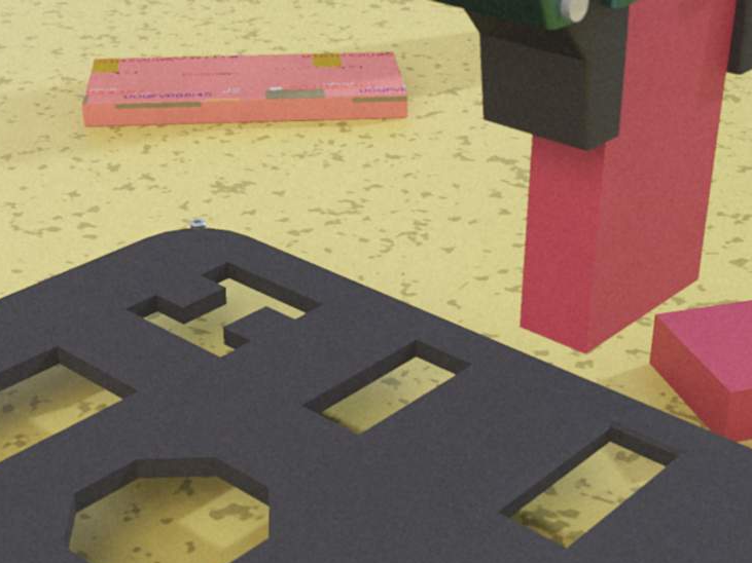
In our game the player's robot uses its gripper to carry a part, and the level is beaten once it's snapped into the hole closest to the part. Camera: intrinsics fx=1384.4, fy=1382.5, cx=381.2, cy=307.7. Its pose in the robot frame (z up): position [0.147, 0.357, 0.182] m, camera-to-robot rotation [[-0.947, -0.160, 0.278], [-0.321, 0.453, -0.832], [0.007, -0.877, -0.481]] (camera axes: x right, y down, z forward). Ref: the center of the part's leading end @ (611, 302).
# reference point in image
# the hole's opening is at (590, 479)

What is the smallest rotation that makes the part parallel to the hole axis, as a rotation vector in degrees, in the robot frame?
[0, 0, 0]
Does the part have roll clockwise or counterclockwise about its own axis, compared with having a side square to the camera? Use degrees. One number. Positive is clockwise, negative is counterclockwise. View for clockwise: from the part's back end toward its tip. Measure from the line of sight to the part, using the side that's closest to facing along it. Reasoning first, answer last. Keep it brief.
Across its tip, its midline runs from (579, 290) to (645, 315)
Square to the camera, that would run from (573, 298) to (651, 306)
So it's rolled about 31° clockwise
Answer: 31
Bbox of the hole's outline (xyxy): [497, 423, 678, 543]
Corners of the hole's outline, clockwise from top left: (497, 508), (612, 423), (678, 452), (566, 543)
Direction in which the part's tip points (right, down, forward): [-0.01, 0.88, 0.48]
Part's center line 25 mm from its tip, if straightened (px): (624, 178)
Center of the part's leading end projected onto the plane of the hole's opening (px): (594, 479)
